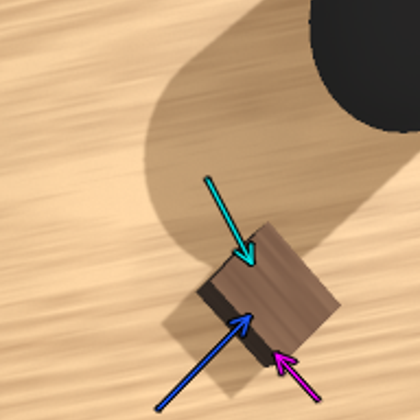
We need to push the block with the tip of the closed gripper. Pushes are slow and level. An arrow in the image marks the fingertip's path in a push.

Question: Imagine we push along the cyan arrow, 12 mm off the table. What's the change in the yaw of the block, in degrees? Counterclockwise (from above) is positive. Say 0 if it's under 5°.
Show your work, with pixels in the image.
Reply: The push goes from (207, 179) to (251, 263).
In the image, it goes mostly down.
The center of mass is at (266, 298).
The push's line passes through the center of mass.
Pushing down, through the center of mass, slides it with almost no turn.
Answer: 0
